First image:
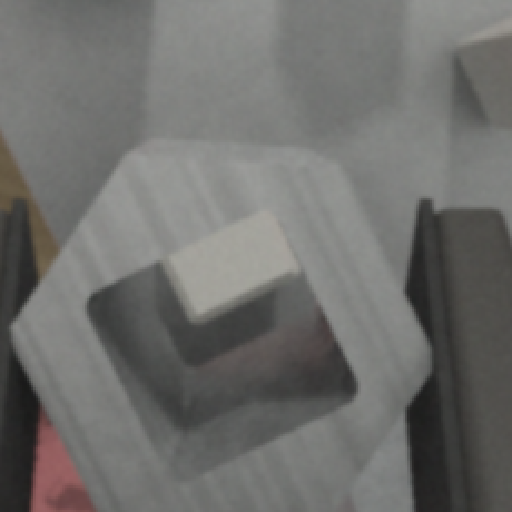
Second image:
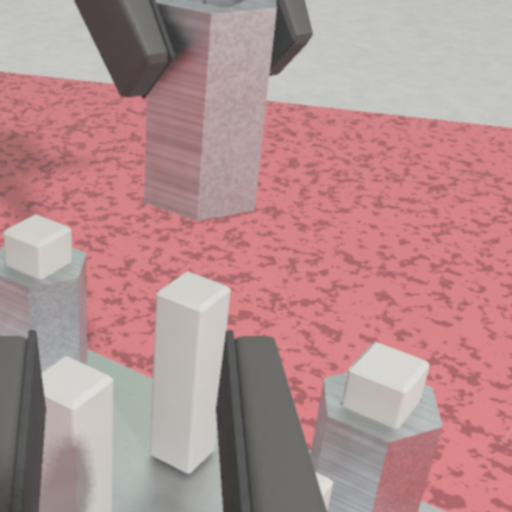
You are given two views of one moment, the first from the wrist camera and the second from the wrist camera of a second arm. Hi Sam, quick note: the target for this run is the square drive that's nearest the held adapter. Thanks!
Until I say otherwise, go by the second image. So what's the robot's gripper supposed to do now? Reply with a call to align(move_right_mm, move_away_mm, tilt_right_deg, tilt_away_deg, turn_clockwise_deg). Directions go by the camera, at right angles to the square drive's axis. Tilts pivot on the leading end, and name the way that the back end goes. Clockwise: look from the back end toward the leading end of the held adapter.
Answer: align(0.0, 0.0, 0, 0, 0)
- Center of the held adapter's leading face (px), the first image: (221, 273)
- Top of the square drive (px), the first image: (221, 247)
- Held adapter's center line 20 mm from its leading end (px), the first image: (221, 303)
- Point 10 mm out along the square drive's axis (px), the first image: (221, 257)
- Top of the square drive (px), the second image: (193, 287)
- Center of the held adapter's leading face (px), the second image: (200, 194)
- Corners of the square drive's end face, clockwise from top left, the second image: (161, 289), (187, 271), (226, 285), (200, 305)
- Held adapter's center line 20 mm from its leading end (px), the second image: (206, 102)
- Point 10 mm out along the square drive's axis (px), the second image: (196, 248)
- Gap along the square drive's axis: 23.1 mm
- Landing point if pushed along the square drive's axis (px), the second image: (193, 287)
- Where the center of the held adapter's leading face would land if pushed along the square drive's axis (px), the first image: (221, 247)
